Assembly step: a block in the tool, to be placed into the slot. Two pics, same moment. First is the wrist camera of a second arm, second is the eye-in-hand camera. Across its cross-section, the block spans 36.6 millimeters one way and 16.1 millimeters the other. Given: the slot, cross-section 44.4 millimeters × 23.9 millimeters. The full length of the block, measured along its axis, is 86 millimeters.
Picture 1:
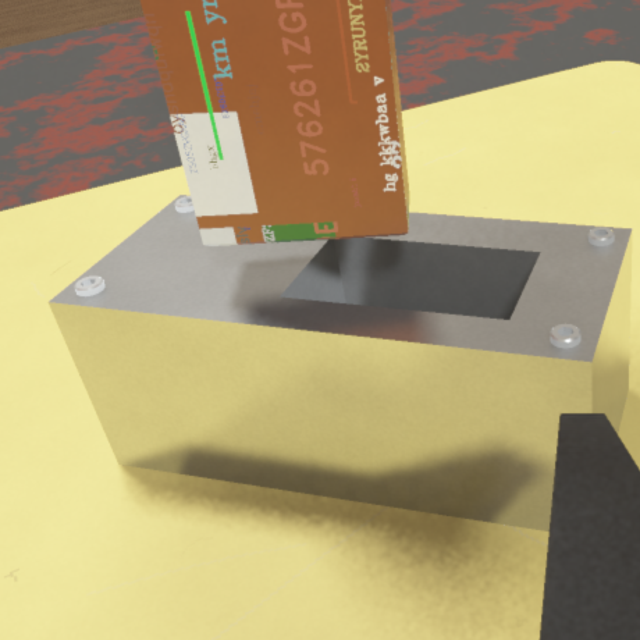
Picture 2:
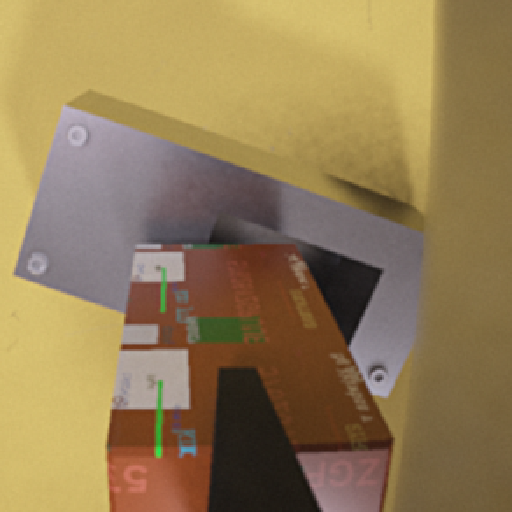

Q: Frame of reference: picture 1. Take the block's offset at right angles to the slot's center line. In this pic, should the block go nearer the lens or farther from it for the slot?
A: Nearer
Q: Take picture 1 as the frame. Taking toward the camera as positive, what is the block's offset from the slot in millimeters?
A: -8.1 mm
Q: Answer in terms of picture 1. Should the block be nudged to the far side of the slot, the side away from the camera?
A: No
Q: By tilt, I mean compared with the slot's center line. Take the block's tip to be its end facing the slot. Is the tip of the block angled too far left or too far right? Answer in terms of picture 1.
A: Too far left
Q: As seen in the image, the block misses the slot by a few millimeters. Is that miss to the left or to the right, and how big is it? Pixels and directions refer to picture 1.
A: To the left, 17.0 mm
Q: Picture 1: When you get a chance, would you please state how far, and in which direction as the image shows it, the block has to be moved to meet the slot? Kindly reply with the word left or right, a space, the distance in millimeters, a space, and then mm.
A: right 17.0 mm
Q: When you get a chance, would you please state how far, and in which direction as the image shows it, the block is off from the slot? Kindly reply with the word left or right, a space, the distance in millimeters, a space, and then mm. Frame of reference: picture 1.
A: left 17.0 mm
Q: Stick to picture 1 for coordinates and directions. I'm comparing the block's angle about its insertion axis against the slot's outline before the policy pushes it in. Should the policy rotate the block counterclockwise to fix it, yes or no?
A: No.
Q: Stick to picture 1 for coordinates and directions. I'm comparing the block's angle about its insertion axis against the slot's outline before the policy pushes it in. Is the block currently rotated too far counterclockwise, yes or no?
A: Yes.
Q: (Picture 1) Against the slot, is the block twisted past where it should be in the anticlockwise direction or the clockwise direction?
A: anticlockwise
